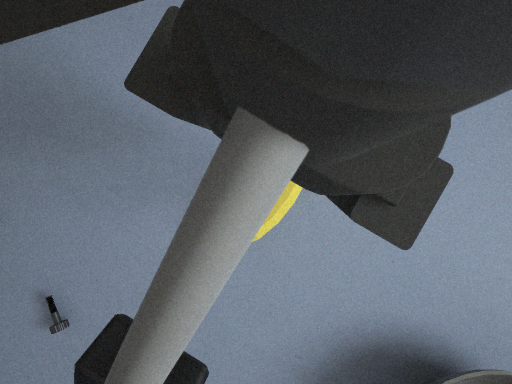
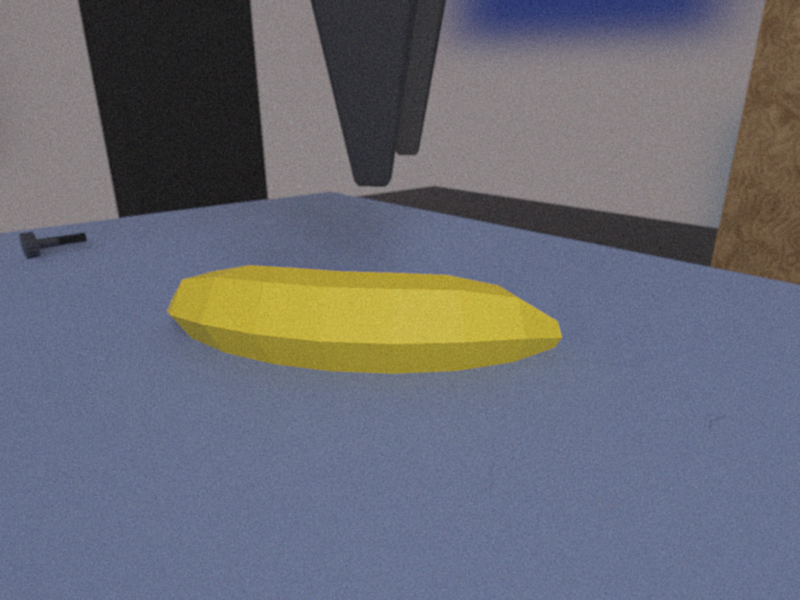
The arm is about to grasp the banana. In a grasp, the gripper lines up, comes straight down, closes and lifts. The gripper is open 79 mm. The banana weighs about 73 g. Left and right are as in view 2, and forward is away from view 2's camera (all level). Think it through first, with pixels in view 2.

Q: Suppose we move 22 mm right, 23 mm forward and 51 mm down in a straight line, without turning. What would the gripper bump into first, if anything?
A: Path of the gripper's tip: [394, 166] to [450, 293]
Height above the table: 61 mm to 10 mm
After 40 mm, a finger hits the banana at [415, 290].
Answer: The banana
